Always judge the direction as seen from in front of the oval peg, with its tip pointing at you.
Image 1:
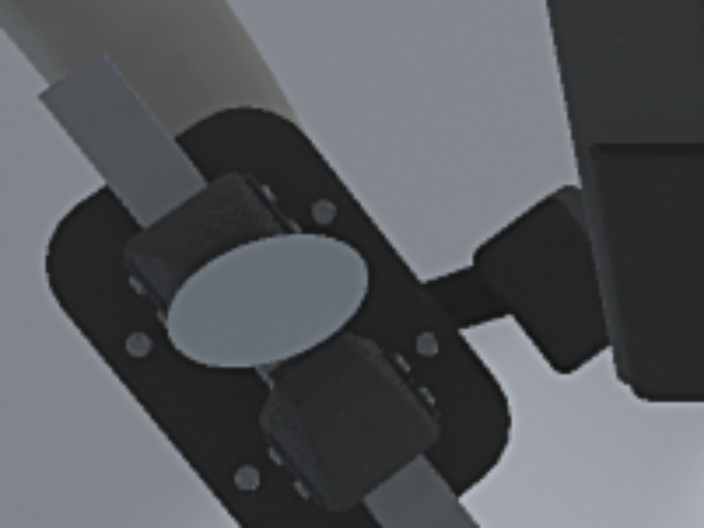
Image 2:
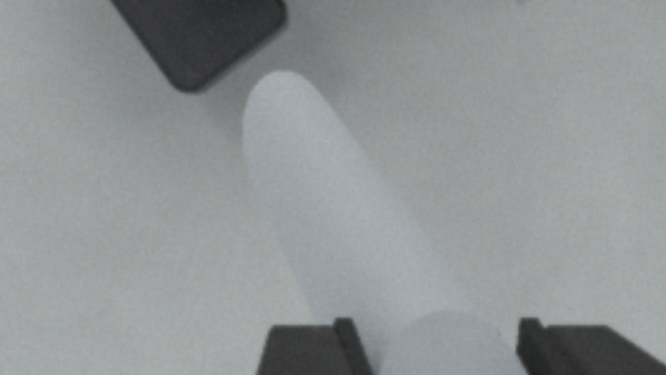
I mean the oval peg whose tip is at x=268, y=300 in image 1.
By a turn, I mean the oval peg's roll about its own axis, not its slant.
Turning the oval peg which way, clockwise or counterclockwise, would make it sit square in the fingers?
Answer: counterclockwise
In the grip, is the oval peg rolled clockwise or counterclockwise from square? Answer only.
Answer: clockwise
